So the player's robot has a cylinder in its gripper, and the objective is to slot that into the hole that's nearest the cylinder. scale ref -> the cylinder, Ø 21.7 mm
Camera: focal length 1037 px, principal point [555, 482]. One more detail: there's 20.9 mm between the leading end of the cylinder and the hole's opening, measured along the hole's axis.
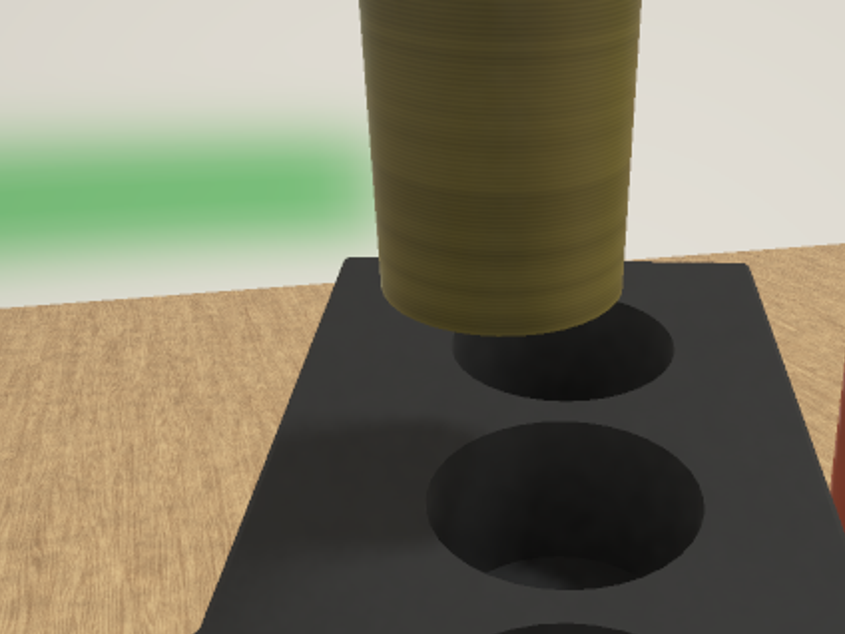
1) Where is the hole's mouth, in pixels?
[565, 496]
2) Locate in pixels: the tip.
[502, 280]
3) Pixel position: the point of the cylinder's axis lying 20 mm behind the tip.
[501, 46]
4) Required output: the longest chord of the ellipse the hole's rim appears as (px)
278 px
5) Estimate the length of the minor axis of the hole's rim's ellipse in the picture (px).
167 px
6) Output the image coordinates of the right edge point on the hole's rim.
[703, 497]
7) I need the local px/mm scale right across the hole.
10.1
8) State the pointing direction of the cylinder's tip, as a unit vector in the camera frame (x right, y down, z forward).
[-0.02, 0.81, 0.58]
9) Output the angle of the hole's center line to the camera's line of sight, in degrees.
53°
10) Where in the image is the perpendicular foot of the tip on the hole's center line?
[570, 304]
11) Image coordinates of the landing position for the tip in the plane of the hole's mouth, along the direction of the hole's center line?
[505, 469]
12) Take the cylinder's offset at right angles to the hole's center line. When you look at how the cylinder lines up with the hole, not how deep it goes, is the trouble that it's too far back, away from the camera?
Yes
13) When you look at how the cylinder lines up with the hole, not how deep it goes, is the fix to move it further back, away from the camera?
No
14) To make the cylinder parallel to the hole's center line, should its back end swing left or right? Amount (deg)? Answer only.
0°
